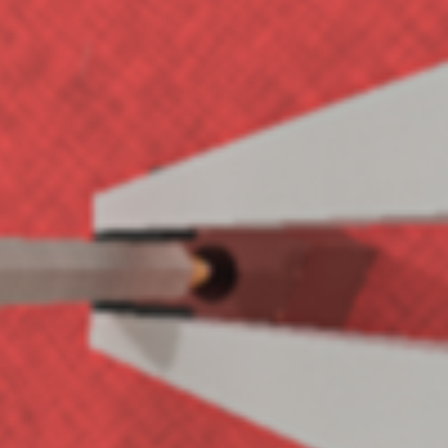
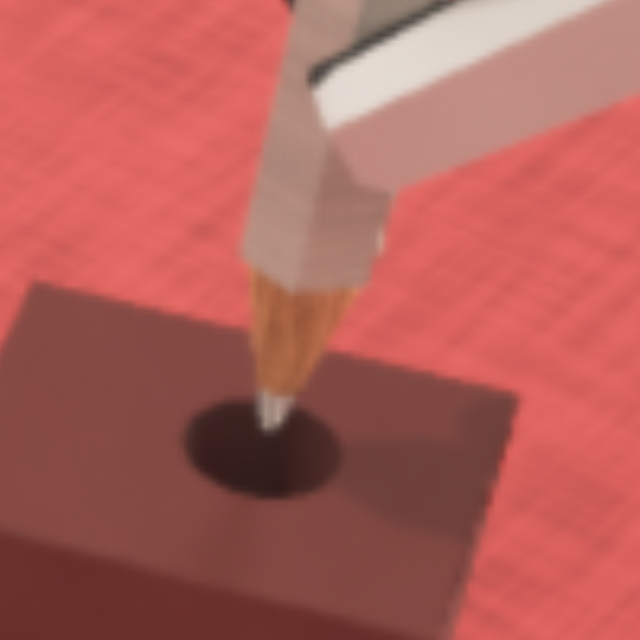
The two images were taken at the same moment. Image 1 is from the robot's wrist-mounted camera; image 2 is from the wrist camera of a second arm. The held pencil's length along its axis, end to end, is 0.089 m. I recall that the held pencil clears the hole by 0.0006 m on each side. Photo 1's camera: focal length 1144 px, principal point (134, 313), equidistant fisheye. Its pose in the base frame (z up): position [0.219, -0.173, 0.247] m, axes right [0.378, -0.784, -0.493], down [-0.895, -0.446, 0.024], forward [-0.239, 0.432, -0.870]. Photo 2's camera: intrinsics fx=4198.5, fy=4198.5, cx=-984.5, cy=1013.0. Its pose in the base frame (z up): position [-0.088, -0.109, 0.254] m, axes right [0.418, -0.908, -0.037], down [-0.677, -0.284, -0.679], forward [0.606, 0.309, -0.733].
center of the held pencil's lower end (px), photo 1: (208, 271)
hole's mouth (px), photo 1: (211, 273)
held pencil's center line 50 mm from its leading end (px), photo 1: (70, 272)
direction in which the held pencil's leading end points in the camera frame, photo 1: [0.49, -0.03, 0.87]
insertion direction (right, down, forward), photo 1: [0.49, -0.02, 0.87]
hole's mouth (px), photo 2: (262, 448)
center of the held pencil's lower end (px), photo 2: (269, 426)
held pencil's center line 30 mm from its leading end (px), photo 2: (346, 101)
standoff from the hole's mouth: 1.8 mm
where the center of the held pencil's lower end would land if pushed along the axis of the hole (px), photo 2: (264, 444)
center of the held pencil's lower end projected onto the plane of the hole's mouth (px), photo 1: (212, 271)
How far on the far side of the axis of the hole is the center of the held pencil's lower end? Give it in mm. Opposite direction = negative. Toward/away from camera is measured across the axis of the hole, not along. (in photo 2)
0.5
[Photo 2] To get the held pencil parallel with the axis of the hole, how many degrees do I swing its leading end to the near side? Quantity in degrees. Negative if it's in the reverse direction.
0.6
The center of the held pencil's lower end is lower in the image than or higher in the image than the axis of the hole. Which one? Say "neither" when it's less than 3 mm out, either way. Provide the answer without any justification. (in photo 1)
neither
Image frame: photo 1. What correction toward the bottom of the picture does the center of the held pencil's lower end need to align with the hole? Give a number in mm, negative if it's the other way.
0.4
